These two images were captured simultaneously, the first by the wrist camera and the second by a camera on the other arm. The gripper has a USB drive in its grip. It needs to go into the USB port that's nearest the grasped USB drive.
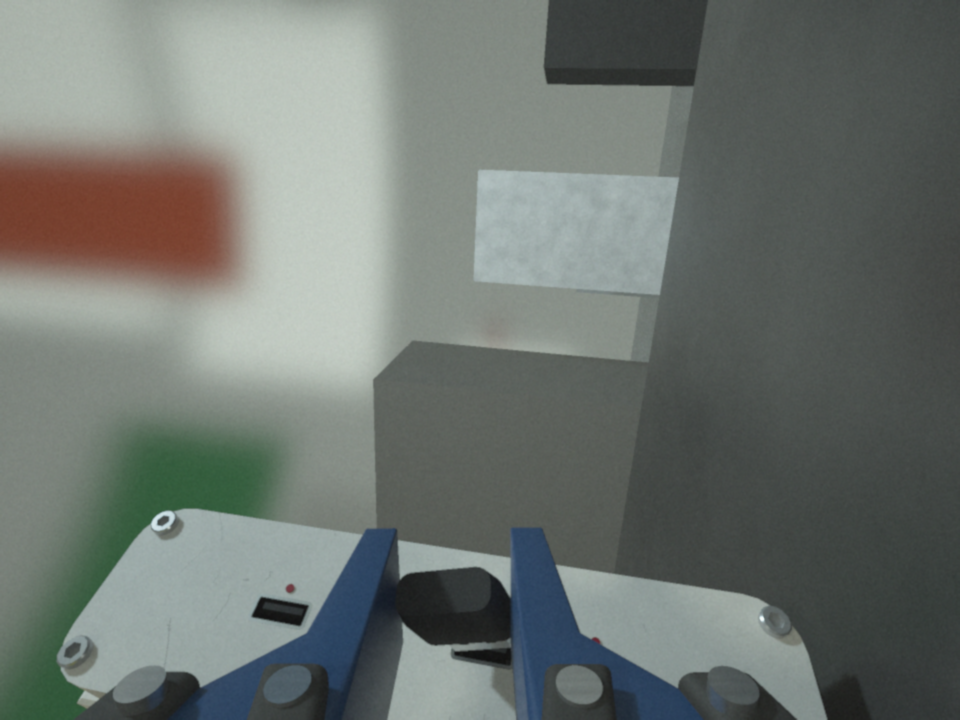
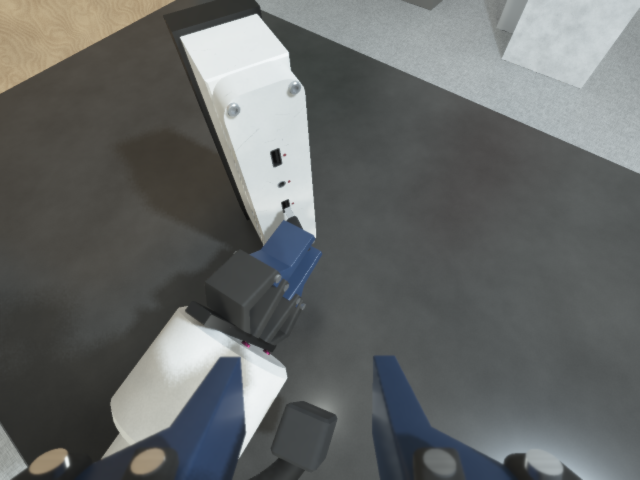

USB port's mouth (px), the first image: x=483, y=648
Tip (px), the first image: x=483, y=637
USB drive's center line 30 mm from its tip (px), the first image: x=442, y=591
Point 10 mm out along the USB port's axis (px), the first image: x=482, y=630
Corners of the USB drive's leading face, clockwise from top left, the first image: x=455, y=627, x=511, y=622, x=512, y=647, x=454, y=651
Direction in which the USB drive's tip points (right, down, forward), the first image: [0.23, 0.65, 0.72]
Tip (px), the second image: x=290, y=213
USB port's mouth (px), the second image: x=286, y=206
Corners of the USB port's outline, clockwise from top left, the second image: x=281, y=202, x=288, y=199, x=290, y=209, x=284, y=212
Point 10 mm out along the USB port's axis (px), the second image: x=292, y=216
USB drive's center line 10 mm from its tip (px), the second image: x=294, y=223
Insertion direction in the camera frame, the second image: [-0.46, -0.76, 0.45]
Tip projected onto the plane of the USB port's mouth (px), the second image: x=286, y=206
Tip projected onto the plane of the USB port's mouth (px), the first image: x=483, y=648

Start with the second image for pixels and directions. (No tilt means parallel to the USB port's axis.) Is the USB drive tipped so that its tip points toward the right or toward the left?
Its tip points toward the right.

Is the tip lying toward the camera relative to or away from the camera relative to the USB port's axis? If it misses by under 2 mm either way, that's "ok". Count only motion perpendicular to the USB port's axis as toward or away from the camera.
ok

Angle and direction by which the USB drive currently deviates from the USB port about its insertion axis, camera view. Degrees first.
10° counterclockwise

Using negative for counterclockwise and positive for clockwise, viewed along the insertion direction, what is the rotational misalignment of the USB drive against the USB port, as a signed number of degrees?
-10°

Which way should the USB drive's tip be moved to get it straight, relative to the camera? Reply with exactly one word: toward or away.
toward

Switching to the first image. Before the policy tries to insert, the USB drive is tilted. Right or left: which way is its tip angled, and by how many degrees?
Right, 12 degrees
